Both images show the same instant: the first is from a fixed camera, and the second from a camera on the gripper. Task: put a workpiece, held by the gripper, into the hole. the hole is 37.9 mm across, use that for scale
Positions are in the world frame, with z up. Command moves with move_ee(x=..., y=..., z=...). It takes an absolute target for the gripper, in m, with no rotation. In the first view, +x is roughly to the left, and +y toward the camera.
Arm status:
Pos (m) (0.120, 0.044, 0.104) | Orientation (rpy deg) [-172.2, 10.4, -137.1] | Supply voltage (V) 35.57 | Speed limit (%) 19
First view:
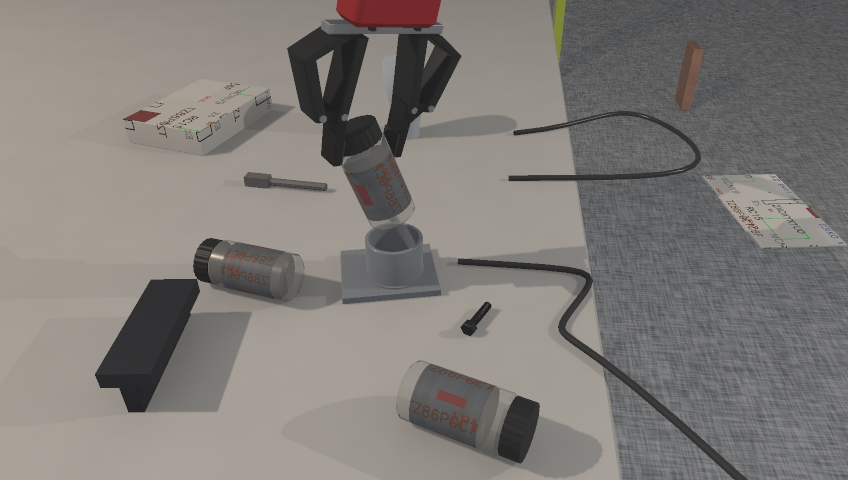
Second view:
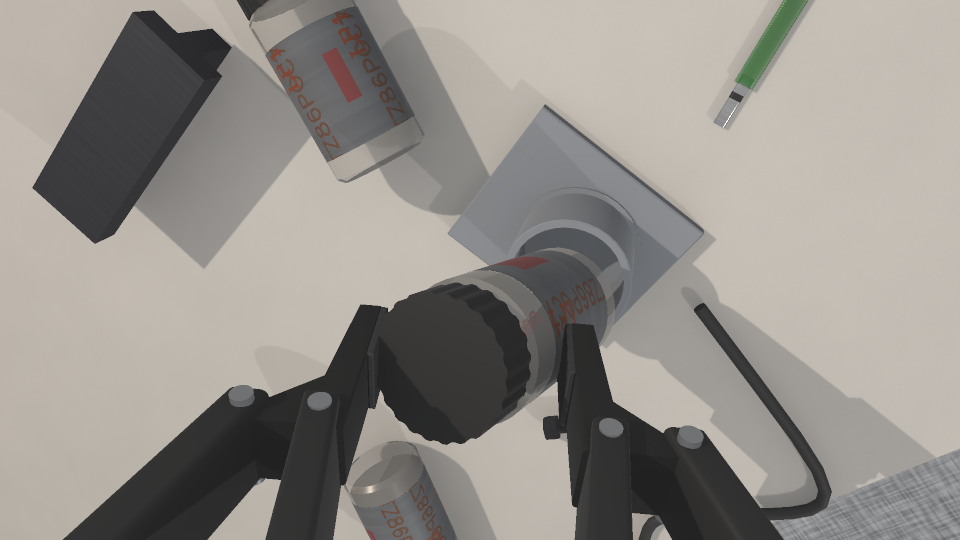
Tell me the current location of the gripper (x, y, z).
(0.120, 0.044, 0.104)
